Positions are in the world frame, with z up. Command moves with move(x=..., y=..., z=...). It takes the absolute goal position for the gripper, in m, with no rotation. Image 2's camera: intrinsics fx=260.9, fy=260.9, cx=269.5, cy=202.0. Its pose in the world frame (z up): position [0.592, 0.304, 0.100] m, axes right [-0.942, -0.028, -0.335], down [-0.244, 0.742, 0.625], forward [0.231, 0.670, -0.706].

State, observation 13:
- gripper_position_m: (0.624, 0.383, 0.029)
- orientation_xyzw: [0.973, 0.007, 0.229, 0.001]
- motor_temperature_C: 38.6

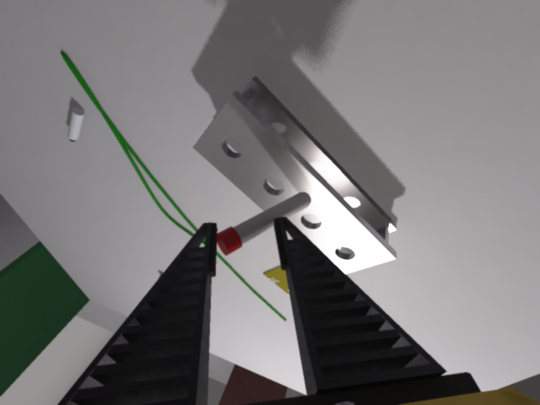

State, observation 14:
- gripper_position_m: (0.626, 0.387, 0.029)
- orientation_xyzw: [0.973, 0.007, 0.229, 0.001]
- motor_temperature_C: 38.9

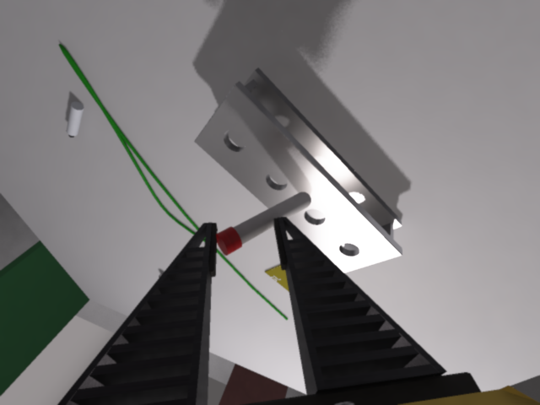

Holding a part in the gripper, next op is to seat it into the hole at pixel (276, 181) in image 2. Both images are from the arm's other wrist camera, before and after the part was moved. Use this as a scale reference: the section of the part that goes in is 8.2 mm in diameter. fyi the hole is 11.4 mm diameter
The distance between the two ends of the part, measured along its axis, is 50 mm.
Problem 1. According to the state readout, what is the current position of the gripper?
(0.626, 0.387, 0.029)
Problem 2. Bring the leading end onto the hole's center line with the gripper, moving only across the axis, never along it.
move(x=0.643, y=0.383, z=0.029)
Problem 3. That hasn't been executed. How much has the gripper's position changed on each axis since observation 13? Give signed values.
(0.002, 0.004, 0.000)
